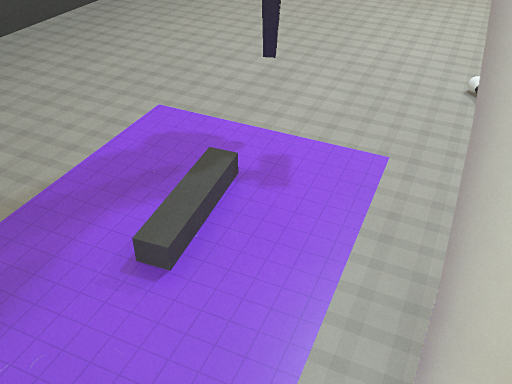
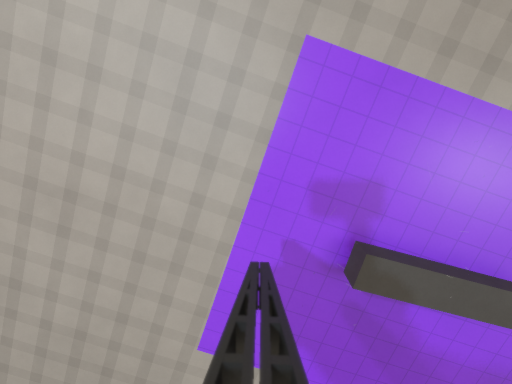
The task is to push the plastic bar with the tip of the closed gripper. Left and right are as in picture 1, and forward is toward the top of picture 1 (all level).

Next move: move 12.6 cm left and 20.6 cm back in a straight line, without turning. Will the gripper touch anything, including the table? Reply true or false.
false
